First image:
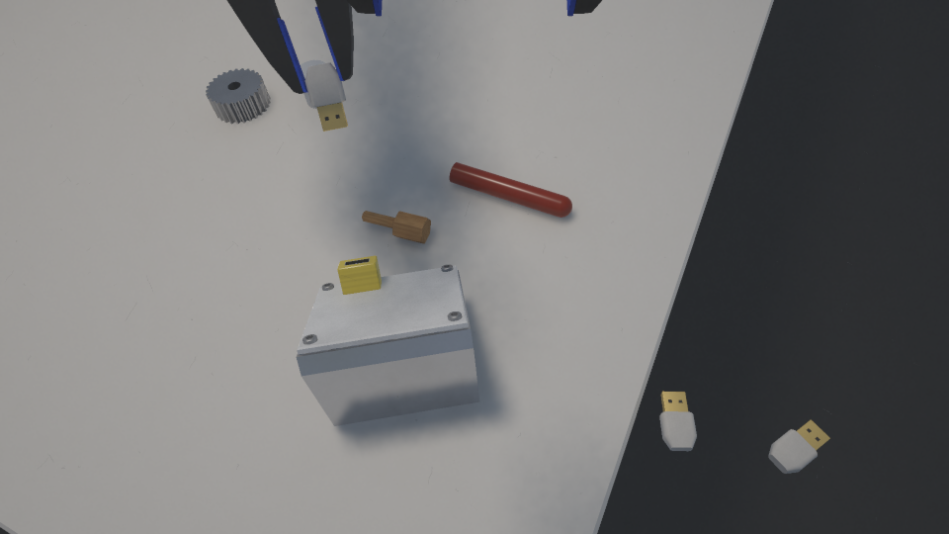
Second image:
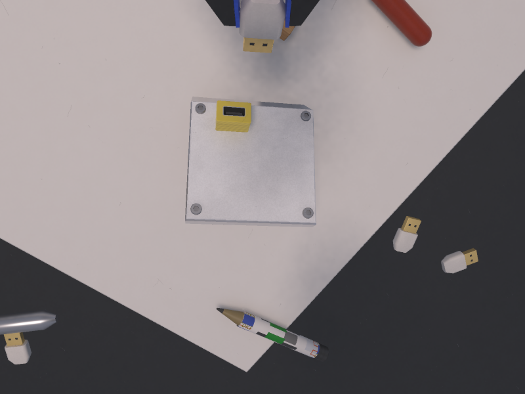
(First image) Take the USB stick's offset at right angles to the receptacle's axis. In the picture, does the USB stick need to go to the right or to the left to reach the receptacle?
It needs to go to the left.

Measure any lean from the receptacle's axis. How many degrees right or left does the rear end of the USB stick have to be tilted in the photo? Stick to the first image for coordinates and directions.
3° right.

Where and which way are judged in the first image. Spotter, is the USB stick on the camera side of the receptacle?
Yes

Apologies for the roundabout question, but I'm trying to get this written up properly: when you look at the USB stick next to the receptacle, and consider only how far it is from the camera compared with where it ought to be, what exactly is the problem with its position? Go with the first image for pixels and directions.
It's too close to the camera

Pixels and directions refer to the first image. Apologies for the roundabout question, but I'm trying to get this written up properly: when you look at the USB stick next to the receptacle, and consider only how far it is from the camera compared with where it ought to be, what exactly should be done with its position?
Move it farther from the camera
